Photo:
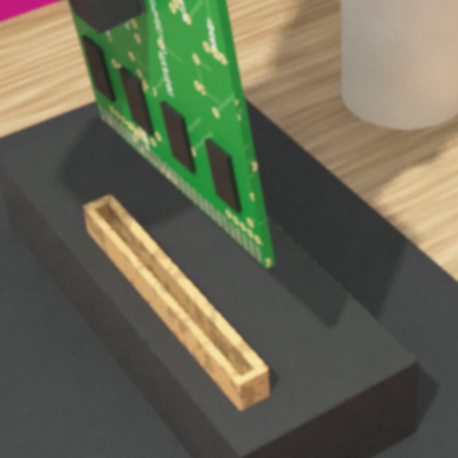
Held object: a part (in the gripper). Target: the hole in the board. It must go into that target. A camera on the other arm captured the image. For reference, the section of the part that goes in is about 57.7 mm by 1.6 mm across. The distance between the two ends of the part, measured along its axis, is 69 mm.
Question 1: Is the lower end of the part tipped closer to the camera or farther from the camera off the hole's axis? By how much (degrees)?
farther, 1 degree
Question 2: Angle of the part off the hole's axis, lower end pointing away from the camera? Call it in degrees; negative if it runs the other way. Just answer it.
+1
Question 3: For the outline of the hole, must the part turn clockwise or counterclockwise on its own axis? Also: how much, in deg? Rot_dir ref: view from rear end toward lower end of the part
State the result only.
clockwise, 2 degrees
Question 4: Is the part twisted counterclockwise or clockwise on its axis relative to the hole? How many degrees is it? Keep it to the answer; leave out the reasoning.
counterclockwise, 2 degrees
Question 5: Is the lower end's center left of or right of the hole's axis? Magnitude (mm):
right, 4.4 mm
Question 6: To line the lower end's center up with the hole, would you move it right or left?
left
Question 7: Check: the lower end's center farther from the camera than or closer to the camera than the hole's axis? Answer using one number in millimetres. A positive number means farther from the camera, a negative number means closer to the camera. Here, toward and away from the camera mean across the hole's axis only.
-6.2
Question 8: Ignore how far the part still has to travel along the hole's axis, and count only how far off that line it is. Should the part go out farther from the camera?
Yes
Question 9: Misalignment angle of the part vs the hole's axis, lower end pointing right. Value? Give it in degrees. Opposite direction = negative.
+5
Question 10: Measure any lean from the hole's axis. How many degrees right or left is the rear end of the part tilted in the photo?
5° left.
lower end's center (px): (180, 185)
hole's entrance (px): (168, 281)
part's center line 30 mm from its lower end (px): (147, 48)
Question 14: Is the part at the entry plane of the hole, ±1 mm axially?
no
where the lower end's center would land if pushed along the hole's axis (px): (193, 299)
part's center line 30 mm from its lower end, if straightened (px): (164, 44)
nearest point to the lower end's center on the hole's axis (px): (154, 167)
